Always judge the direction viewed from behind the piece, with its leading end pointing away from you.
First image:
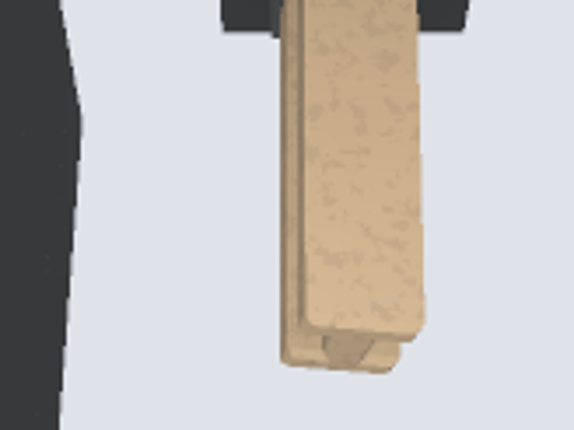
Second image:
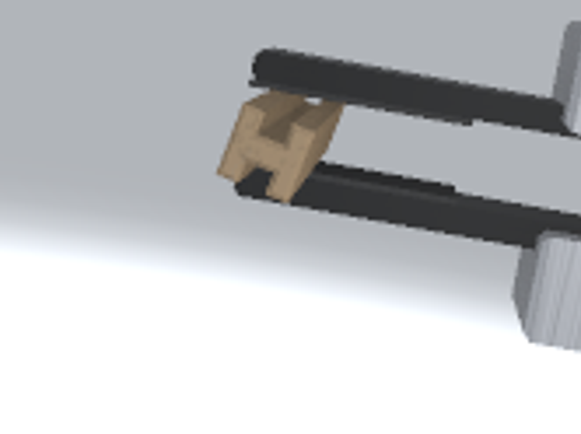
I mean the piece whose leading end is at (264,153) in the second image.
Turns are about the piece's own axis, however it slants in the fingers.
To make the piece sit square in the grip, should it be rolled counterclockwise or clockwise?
Clockwise
